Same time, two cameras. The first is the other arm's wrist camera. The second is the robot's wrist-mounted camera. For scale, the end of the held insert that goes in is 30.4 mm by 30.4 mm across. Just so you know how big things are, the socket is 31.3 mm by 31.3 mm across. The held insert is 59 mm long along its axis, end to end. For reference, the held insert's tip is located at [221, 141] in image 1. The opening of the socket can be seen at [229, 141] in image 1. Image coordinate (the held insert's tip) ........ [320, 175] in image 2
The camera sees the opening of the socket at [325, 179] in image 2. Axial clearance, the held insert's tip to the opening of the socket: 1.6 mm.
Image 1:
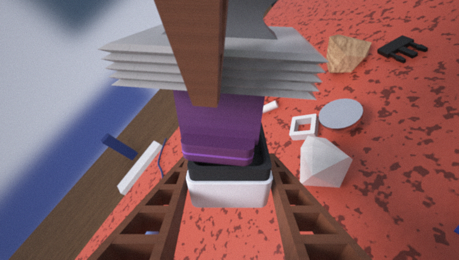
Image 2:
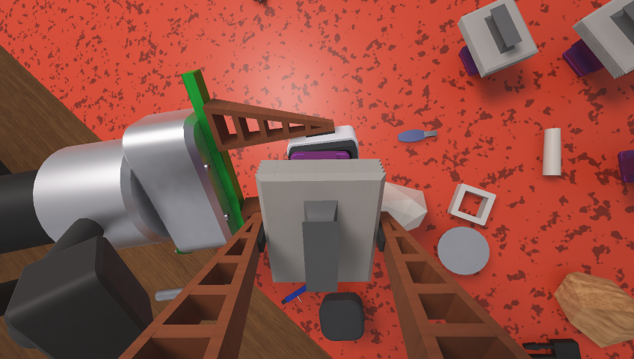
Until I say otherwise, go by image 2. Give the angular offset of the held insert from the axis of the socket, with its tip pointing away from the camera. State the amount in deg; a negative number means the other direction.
-1
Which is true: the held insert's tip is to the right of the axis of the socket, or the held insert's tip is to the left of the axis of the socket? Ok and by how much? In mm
Left, 2.9 mm
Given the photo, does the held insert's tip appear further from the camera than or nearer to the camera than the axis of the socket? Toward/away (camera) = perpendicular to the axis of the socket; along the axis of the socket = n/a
Nearer
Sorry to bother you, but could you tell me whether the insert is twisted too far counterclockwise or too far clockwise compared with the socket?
Clockwise
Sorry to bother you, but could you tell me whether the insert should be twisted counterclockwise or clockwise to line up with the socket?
Counterclockwise
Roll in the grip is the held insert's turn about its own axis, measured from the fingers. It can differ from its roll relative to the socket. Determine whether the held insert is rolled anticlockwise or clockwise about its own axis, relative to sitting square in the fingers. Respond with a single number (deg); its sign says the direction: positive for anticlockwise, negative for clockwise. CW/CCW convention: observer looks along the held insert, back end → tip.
0
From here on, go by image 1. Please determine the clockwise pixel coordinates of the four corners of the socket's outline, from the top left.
[202, 123], [256, 123], [265, 164], [193, 164]
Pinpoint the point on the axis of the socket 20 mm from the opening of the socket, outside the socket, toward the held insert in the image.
[229, 106]
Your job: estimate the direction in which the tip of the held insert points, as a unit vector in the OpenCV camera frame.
[-0.02, 0.80, 0.60]
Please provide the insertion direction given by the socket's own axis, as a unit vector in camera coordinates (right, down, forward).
[0.00, 0.80, 0.61]
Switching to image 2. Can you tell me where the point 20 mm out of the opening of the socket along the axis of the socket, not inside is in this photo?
[326, 199]
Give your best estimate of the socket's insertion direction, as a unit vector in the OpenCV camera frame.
[0.02, -0.52, 0.86]
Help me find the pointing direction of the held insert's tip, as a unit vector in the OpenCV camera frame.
[0.01, -0.53, 0.85]
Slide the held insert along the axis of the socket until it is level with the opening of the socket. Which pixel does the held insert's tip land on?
[320, 173]
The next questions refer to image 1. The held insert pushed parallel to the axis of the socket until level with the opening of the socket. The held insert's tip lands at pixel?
[221, 144]
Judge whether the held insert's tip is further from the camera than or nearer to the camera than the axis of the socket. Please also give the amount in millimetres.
Nearer, 2.3 mm
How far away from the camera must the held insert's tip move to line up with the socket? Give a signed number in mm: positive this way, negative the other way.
2.3
